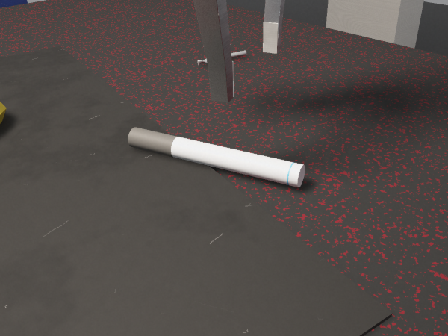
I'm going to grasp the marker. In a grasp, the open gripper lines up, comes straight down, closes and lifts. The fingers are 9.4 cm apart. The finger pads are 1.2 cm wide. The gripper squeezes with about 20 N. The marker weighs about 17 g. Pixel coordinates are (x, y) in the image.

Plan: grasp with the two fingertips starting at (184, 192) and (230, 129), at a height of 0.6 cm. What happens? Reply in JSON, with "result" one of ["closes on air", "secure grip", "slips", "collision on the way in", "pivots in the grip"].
{"result": "secure grip"}
